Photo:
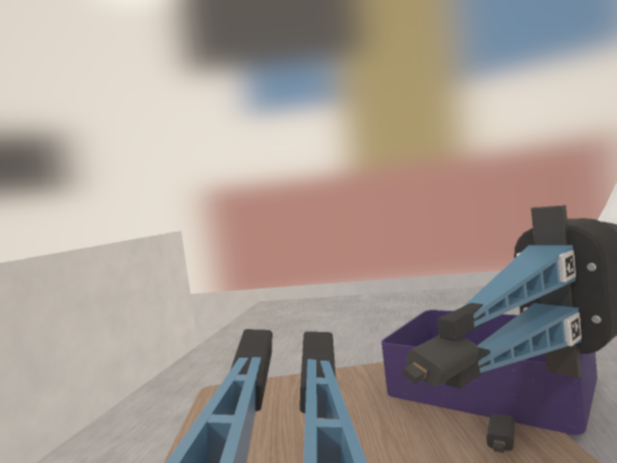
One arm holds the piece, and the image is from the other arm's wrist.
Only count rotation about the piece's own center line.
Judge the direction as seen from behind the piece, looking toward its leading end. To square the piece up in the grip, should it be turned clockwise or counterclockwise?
Clockwise
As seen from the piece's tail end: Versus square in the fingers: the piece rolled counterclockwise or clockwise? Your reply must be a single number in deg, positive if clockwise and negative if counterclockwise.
-21
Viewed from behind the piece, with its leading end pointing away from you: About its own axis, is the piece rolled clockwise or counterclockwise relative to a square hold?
Counterclockwise
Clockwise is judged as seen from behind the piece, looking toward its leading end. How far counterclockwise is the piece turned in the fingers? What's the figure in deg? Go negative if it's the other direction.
21
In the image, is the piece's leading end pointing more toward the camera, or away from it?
Toward
